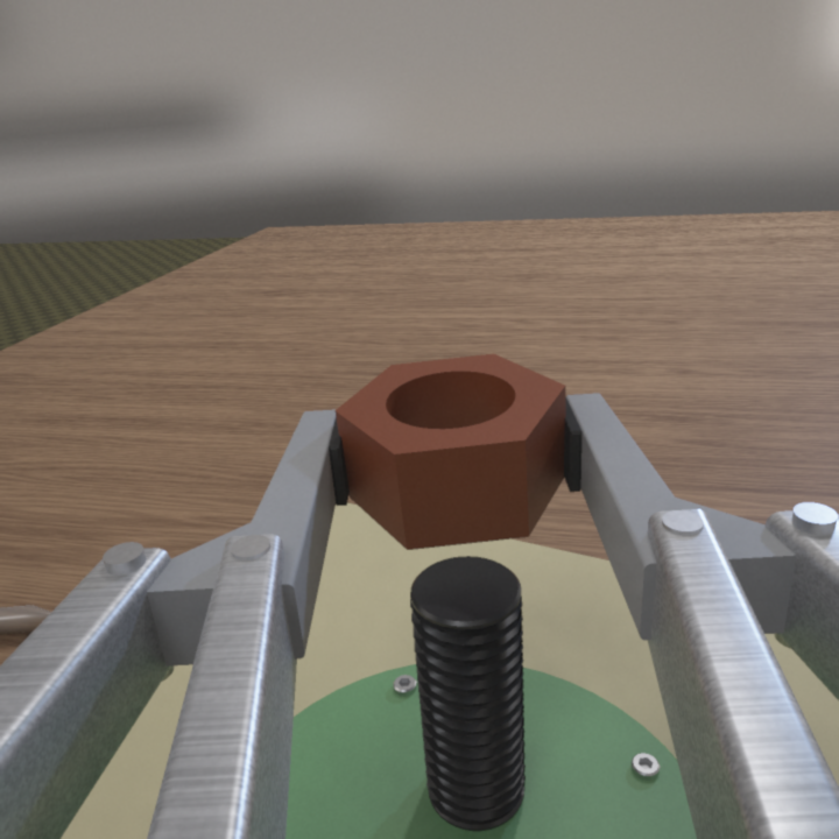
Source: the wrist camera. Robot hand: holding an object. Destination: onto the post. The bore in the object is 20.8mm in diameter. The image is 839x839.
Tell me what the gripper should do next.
Swing the object's top 3° away from the camera, pivoting on its leading end. Move the object 5 mm towards the camera. Then guide it straight on.
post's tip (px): (465, 586)
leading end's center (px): (458, 487)
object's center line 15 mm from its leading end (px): (451, 409)
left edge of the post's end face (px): (413, 588)
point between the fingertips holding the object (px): (452, 430)
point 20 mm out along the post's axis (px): (460, 485)
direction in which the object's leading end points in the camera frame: [0.10, 0.89, 0.45]
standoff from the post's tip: 17 mm
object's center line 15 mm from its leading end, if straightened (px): (453, 406)
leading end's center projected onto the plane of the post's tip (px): (462, 569)
